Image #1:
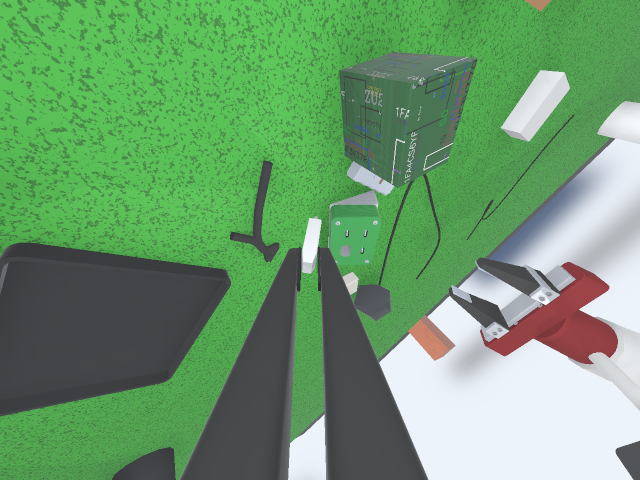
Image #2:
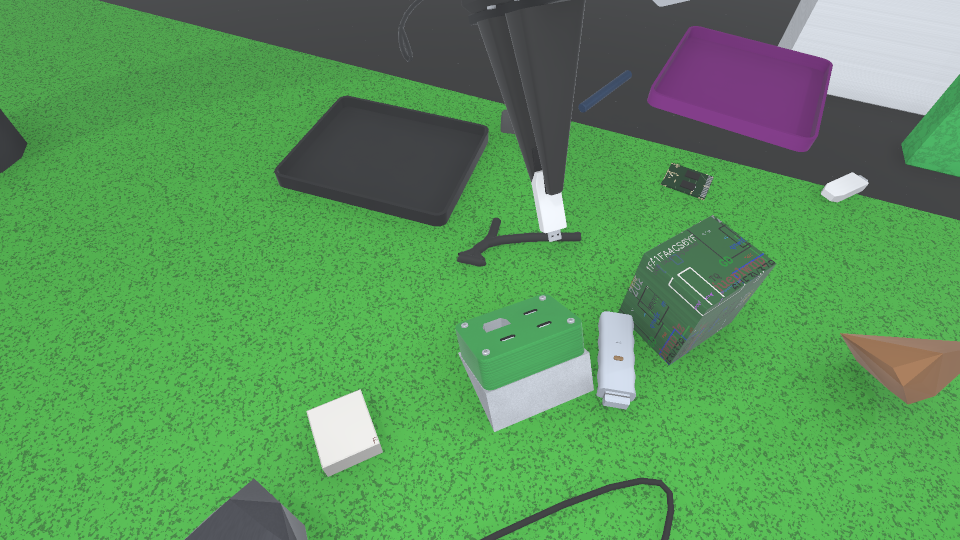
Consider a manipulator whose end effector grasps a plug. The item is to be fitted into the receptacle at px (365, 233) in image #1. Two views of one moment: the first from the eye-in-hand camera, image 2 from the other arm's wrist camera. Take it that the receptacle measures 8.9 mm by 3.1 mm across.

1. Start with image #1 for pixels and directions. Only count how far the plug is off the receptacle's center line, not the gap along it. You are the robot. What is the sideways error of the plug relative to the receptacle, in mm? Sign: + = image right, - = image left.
-37.2 mm
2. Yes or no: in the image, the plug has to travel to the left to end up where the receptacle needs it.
No
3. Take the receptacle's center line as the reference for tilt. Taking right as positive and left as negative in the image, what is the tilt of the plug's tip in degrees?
7°
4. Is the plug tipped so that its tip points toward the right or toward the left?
Its tip points toward the right.
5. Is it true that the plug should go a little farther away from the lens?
Yes
